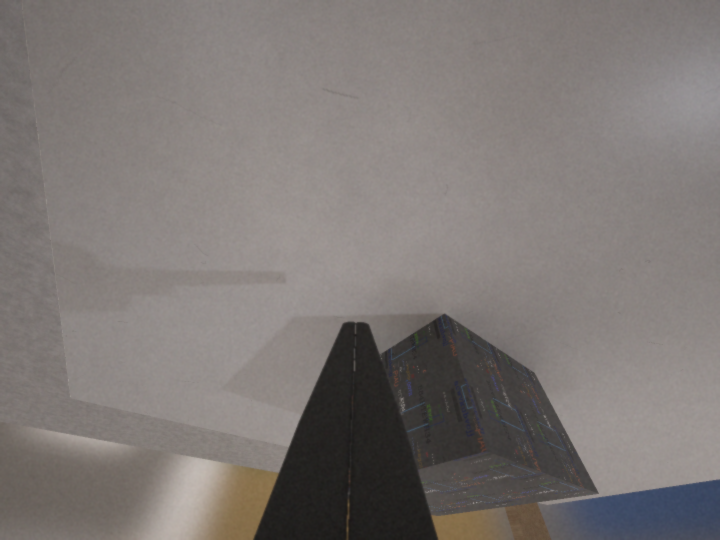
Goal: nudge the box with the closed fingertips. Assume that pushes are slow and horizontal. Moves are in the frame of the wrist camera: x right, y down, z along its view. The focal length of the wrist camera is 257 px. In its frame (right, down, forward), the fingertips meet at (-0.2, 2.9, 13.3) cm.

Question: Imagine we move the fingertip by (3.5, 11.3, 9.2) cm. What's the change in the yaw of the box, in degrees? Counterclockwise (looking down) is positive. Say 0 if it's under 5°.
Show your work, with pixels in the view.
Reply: The push goes from (355, 326) to (398, 432).
In the view, it goes mostly down.
The center of mass is at (440, 427).
The push's line passes left of the center of mass.
Pushing down, left of the center of mass, turns it counterclockwise.
Answer: 26
